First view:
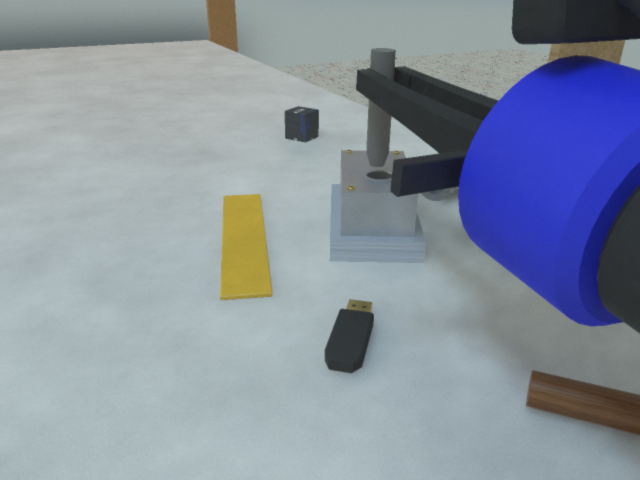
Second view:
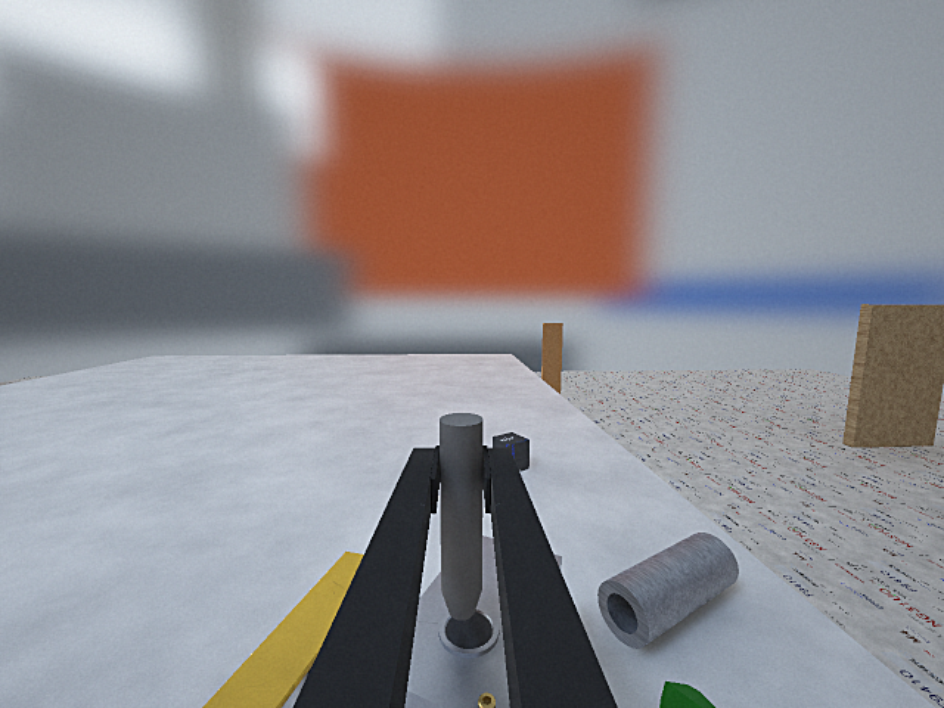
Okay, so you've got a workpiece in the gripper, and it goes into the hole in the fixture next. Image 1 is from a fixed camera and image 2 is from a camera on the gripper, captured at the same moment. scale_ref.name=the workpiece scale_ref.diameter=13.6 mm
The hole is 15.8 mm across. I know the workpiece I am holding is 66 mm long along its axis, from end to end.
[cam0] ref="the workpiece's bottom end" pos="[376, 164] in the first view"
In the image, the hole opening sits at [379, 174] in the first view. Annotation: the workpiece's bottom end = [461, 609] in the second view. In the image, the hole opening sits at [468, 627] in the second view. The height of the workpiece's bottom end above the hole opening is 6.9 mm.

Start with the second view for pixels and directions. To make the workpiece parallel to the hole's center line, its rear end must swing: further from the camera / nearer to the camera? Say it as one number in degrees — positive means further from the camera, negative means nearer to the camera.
1
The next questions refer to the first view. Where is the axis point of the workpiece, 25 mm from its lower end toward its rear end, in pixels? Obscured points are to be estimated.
[379, 123]
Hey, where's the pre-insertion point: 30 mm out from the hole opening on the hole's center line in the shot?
[382, 126]
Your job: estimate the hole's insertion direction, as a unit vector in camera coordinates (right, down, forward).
[-0.01, 0.89, 0.45]
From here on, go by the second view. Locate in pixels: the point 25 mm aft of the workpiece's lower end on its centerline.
[461, 540]
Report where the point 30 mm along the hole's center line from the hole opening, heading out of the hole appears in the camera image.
[469, 545]
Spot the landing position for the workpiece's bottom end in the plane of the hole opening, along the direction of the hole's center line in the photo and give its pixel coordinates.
[461, 628]
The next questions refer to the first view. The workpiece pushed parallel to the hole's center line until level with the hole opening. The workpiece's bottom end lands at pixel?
[376, 175]
